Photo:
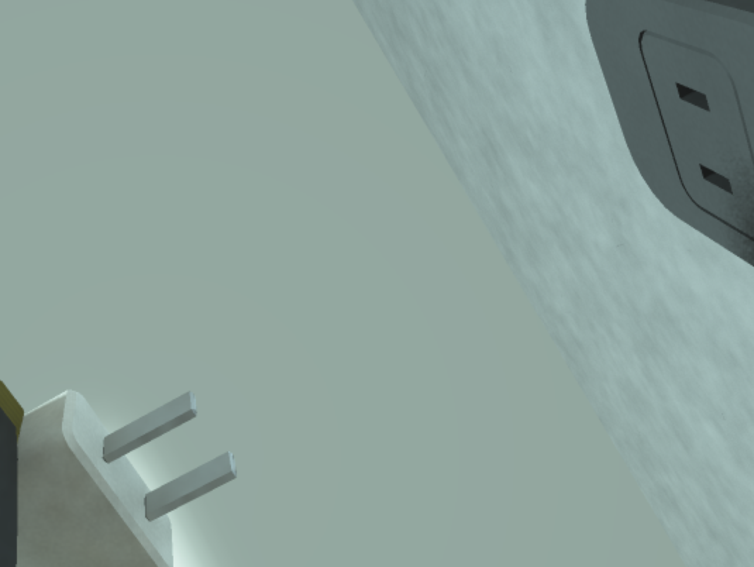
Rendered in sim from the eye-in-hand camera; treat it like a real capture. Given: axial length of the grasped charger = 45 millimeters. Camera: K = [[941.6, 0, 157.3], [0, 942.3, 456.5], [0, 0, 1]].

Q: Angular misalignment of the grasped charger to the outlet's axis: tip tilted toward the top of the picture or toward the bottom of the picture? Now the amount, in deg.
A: 1° down
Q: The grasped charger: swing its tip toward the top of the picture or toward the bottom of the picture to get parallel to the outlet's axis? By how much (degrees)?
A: 1° up
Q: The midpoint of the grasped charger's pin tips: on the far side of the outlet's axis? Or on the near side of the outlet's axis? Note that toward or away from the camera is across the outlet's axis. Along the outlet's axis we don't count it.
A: far side
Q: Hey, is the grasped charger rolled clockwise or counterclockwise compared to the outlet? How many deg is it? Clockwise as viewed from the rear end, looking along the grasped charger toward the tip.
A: 4° counterclockwise
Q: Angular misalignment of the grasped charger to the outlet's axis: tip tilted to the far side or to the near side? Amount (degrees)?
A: 0°
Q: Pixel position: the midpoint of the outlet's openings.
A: [704, 138]
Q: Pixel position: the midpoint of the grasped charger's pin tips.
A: [215, 433]
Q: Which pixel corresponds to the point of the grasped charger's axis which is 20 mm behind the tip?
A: [107, 490]
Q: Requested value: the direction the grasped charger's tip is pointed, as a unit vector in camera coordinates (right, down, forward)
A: [0.86, -0.45, -0.24]
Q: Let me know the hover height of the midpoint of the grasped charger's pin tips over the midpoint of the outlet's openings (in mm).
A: 77.6
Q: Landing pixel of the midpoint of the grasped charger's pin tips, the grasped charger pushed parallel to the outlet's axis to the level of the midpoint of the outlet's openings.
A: [705, 161]
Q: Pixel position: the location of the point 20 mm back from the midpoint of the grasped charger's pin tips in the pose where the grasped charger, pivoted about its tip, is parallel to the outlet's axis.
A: [108, 492]
